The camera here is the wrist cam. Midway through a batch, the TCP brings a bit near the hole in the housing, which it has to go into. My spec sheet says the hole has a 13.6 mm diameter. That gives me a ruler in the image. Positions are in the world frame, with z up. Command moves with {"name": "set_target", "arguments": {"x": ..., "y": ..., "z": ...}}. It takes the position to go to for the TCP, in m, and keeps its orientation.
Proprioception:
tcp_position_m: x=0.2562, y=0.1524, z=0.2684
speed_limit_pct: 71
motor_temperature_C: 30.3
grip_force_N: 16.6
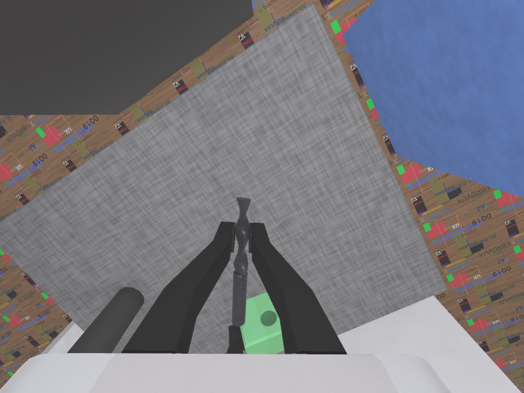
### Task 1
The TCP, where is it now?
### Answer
x=0.2562, y=0.1524, z=0.2684

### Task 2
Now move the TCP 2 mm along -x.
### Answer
{"name": "set_target", "arguments": {"x": 0.2542, "y": 0.1524, "z": 0.2684}}
